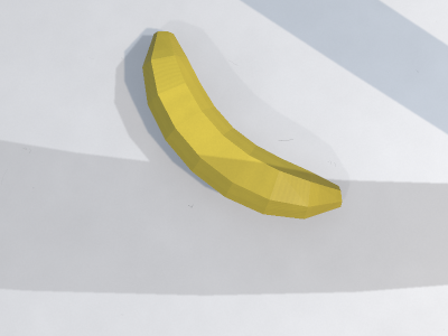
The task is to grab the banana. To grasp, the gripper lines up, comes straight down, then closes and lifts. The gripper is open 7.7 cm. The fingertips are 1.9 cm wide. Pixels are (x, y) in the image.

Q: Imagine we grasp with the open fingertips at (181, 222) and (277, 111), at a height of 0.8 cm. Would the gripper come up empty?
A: No
